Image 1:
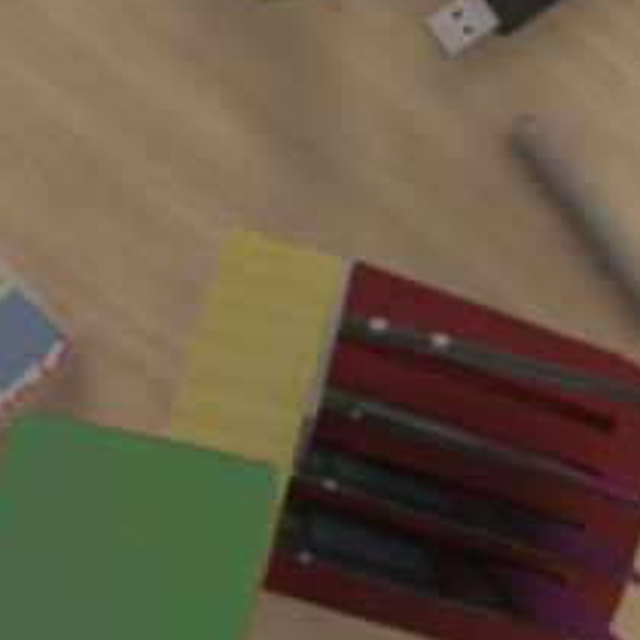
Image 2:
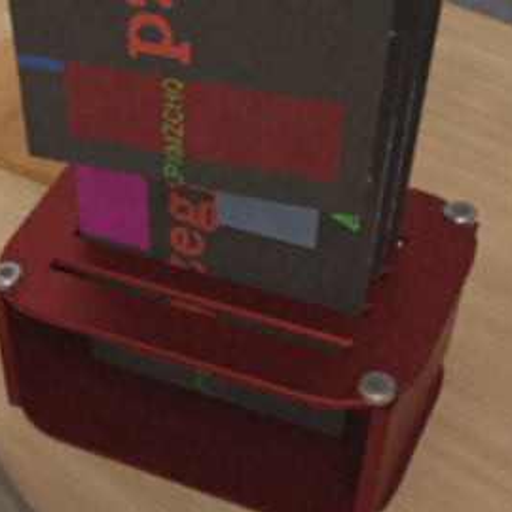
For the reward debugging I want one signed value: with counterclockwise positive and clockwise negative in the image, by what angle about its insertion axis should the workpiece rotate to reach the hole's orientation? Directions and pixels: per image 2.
-5°
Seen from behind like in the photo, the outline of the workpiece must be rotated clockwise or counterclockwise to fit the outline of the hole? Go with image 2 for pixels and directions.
clockwise
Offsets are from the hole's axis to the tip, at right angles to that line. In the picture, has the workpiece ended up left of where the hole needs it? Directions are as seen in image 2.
Yes
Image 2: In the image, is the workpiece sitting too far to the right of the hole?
No
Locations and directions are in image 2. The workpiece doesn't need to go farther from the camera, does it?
Yes, it does.
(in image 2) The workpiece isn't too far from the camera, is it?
No, it isn't.
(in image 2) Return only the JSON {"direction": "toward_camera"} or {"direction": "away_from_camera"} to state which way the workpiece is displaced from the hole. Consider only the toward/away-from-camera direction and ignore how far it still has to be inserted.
{"direction": "toward_camera"}
